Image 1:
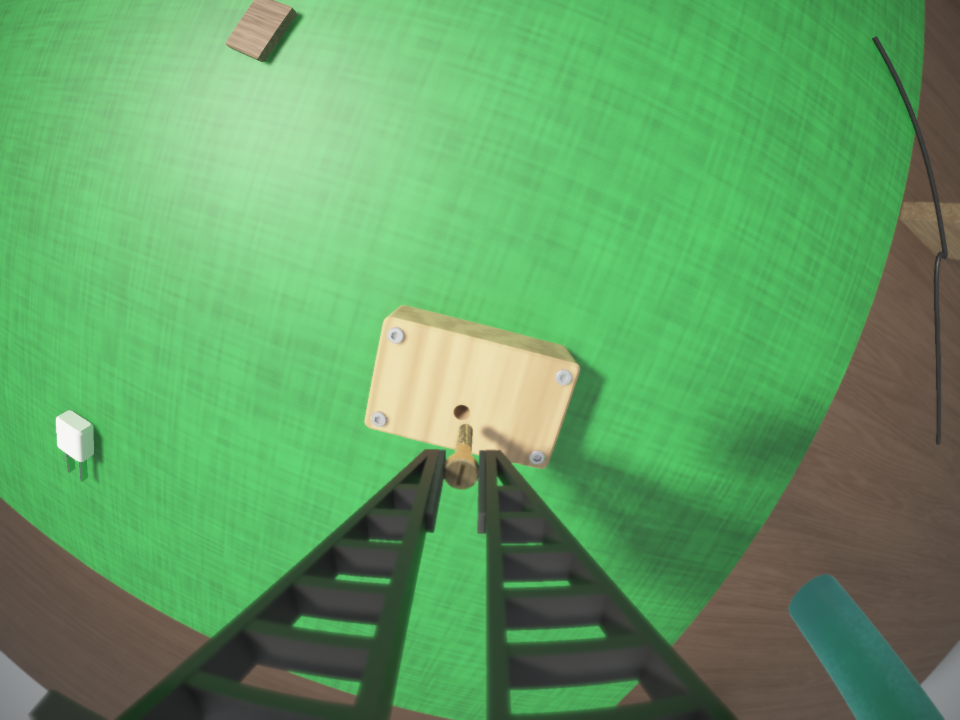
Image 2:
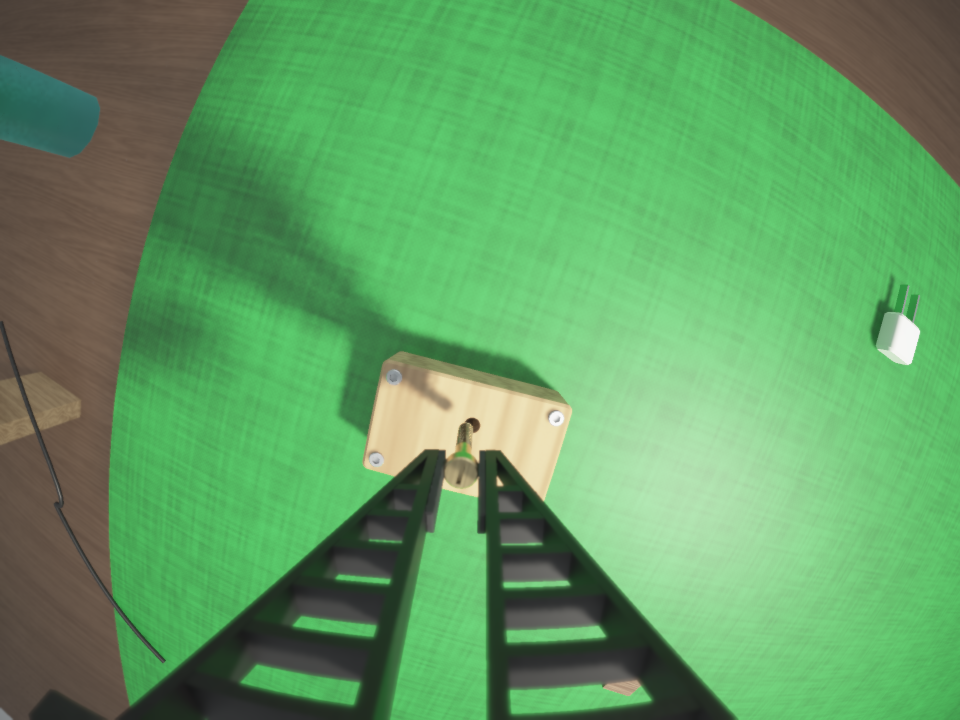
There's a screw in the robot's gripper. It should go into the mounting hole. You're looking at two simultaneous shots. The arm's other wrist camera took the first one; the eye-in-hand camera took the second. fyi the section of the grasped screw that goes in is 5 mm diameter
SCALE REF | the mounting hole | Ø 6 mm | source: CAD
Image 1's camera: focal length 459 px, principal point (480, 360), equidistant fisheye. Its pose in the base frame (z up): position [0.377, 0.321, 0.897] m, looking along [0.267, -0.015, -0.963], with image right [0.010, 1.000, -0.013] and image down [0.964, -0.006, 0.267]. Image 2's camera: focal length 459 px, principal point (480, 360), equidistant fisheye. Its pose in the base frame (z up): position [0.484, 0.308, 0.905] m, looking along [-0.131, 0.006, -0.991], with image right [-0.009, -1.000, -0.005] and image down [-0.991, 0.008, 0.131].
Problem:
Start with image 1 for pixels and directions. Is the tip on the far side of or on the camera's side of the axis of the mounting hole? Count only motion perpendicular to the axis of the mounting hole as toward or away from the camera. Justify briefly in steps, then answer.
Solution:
Image 1: tip at (465, 430), mounting hole at (461, 412)
Image 2: tip at (465, 429), mounting hole at (472, 425)
Let g be the gap along the axis, d the offset away from image 1's camera, and s the offset to the right in image 1
s ≈ 2.1 mm
In image 1 it looks 5.8 mm out along the axis: 0.38 g + 0.93 d - 0.02 s = 5.8
In image 2 it looks 1.4 mm out along the axis: 0.27 g - 0.96 d - 0.04 s = 1.4
Solving: g = 11.3 mm, d = 1.6 mm
Answer: Far side
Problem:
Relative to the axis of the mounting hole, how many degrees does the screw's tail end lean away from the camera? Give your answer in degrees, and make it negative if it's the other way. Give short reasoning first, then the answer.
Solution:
If it were straight, the screw would be seen about 24° from end-on
It's seen about 20° from end-on
Its tail end leans 24 - 20 = 4° towards the camera, so its tip points away from the camera
Answer: -4
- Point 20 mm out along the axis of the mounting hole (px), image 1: (458, 436)
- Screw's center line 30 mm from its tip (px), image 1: (461, 467)
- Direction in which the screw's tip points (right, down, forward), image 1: [0.01, -0.20, 0.98]
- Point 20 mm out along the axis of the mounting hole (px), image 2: (470, 442)
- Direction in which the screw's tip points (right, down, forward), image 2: [0.01, -0.20, 0.98]
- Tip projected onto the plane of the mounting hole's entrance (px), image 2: (466, 420)
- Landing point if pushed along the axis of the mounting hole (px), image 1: (467, 417)
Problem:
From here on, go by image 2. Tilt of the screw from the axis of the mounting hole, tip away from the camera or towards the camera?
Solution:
Towards
